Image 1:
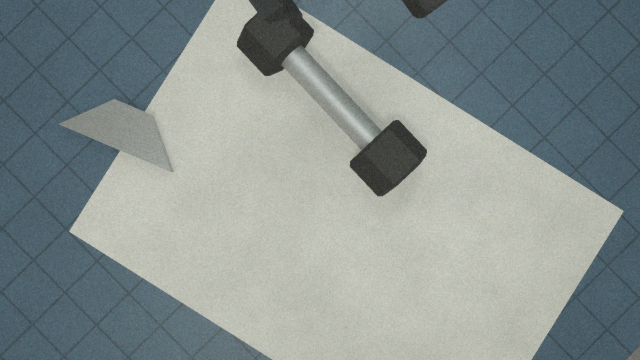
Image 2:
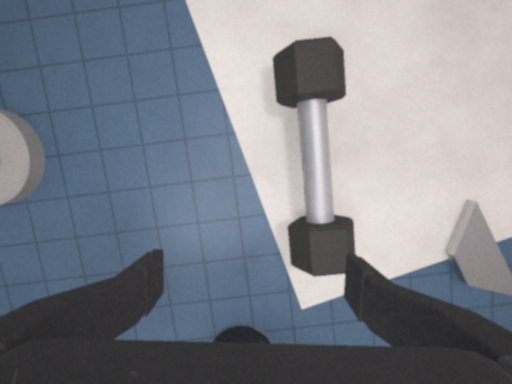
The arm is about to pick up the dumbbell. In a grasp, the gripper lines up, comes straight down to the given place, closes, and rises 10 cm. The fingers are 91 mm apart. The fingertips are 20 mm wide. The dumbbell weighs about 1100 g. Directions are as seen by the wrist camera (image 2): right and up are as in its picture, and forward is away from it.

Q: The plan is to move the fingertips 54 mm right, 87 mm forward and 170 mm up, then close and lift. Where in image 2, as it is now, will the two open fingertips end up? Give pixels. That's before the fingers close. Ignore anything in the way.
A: (264, 33) and (375, 36)

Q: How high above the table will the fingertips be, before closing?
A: 20 mm

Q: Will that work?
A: No.

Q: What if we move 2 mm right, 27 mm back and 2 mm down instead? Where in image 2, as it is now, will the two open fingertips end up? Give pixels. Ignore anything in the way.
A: (147, 294) and (371, 299)

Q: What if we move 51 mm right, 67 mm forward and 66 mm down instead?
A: (261, 333) and (383, 336)

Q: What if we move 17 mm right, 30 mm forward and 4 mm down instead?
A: (208, 262) and (356, 266)

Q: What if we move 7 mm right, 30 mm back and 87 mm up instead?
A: (155, 71) and (385, 77)
